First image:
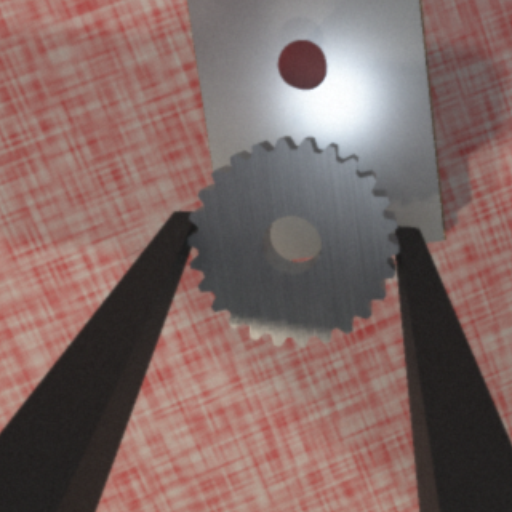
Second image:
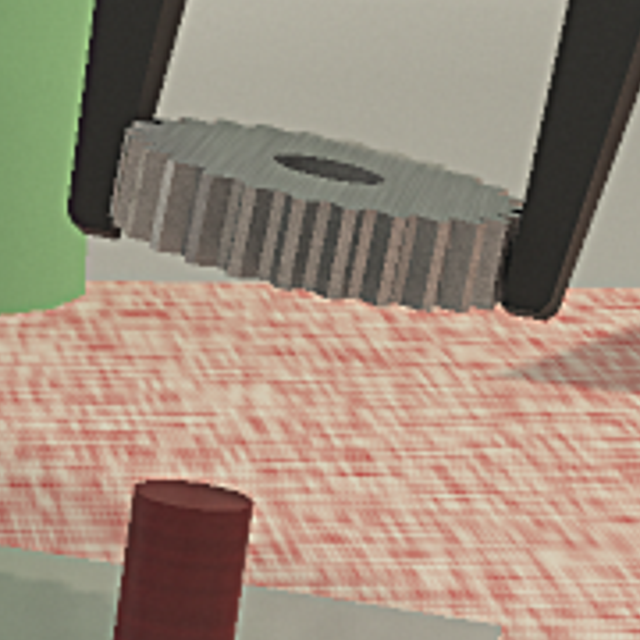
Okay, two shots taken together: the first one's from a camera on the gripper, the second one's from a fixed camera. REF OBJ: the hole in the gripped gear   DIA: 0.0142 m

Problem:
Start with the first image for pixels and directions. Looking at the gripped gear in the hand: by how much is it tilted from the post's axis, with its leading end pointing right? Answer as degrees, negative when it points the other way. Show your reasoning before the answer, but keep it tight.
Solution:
Leading end at (297, 234)
10 mm back along its center line: (292, 244)
If it were straight, that would be at (295, 244)
The difference has a component of 2.8 px left
At about 4.17 px/mm, that's 2.8 / 4.17 = 0.7 mm
Its rear end leans asin(0.7 / 10) = 4° that way, so its leading end points right
Answer: 4

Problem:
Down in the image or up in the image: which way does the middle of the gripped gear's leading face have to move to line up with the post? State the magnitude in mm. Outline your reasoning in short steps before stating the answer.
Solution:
Leading end at (297, 234), post at (302, 64)
Gap along the axis ≈ 22.2 mm
Pushed straight on, it lands at (302, 217)
Its miss has a component of 152.7 px down in the image
Scale that way ≈ 3.45 px/mm
Offset = 152.7 / 3.45 = 44.3 mm
Answer: Up, 44.3 mm

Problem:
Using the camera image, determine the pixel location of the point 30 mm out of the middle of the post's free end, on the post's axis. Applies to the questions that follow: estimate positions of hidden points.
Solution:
(295, 57)

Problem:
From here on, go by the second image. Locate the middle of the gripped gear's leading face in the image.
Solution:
(311, 255)

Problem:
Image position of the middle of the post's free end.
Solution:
(193, 495)

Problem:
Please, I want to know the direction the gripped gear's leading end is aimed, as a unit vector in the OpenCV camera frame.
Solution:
[-0.20, 0.97, 0.11]

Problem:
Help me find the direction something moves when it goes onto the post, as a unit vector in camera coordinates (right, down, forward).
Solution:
[-0.14, 0.99, 0.09]

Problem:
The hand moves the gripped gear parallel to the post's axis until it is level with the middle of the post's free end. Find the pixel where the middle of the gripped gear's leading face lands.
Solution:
(286, 430)

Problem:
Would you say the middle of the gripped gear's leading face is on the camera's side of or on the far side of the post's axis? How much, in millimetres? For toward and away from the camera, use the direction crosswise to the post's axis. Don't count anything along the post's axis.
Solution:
Far side, 43.2 mm

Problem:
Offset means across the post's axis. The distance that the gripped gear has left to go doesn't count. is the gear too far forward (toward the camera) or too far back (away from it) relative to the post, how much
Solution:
too far back, 43.2 mm

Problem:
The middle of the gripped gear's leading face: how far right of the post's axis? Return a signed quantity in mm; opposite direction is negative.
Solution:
9.9

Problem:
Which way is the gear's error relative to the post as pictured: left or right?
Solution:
Right
